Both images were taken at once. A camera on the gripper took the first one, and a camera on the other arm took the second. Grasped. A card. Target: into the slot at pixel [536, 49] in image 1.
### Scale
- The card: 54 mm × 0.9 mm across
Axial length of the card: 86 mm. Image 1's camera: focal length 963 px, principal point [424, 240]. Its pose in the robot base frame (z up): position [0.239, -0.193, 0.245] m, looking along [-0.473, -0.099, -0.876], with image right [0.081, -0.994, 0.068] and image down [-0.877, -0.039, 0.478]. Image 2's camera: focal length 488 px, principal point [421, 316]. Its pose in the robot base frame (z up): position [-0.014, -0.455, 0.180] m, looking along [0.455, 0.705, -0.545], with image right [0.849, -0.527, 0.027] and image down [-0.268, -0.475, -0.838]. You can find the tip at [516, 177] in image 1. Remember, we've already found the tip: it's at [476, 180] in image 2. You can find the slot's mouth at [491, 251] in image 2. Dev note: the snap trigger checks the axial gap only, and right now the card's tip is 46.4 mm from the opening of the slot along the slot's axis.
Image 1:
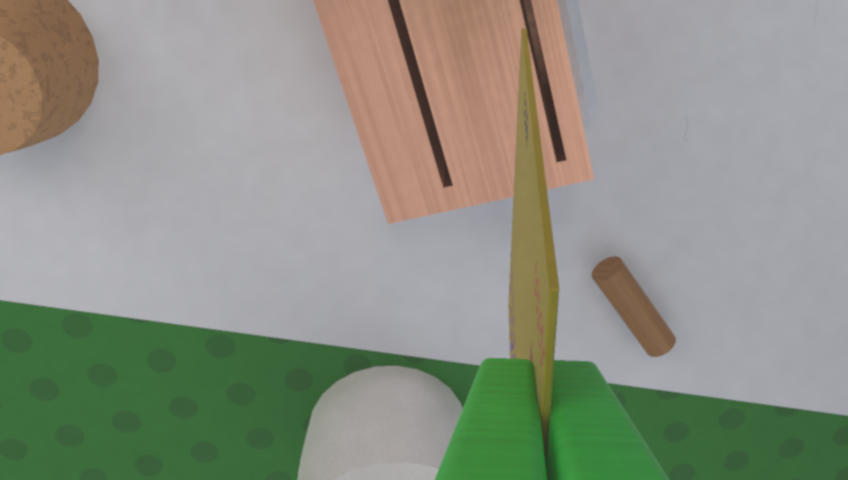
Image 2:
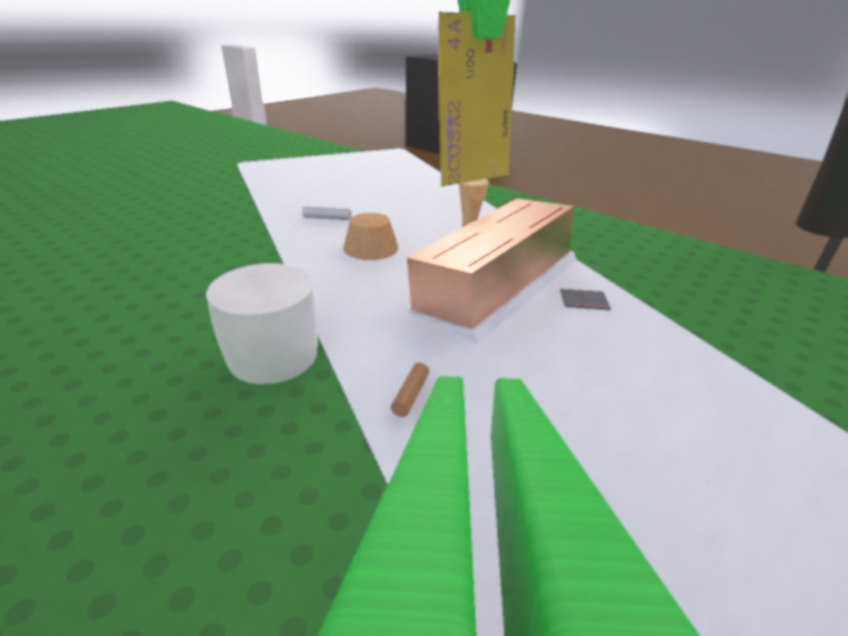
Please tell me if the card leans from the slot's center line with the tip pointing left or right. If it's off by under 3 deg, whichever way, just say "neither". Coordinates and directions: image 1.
neither

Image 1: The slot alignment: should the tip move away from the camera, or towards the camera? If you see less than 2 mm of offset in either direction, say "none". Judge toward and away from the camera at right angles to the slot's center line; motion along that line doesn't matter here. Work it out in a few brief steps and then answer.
Image 1: tip at [516, 177], slot at [536, 49]
Image 2: tip at [476, 180], slot at [491, 251]
Let g be the gap along the axis, d the offset away from image 1's camera, and s the offset to the right in image 1
s ≈ -6.7 mm
In image 1 it looks 21.6 mm out along the axis: 0.34 g + 0.94 d + 0.04 s = 21.6
In image 2 it looks 42.7 mm out along the axis: 0.93 g - 0.29 d - 0.22 s = 42.7
Solving: g = 46.4 mm, d = 6.5 mm
Answer: towards

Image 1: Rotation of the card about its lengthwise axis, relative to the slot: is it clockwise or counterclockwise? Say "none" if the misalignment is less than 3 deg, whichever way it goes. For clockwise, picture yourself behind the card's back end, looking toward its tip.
clockwise

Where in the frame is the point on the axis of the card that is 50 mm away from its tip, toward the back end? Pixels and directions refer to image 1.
[525, 327]

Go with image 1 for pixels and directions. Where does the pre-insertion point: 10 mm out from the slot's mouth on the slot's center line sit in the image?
[538, 65]

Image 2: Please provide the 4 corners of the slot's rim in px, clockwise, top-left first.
[466, 266], [511, 238], [514, 238], [469, 267]

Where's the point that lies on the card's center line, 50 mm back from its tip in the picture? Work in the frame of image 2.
[477, 88]

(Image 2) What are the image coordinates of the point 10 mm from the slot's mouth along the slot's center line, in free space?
[491, 237]

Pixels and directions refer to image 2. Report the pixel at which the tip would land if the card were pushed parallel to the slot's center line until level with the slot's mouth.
[477, 252]

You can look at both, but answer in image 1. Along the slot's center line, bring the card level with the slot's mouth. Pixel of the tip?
[509, 82]

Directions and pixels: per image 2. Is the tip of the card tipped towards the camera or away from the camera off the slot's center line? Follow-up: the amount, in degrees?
towards, 3 deg

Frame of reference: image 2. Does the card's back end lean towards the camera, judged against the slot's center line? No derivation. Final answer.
no

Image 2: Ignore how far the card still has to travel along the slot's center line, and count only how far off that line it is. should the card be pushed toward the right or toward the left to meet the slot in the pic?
toward the right

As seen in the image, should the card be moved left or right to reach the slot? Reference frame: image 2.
Right
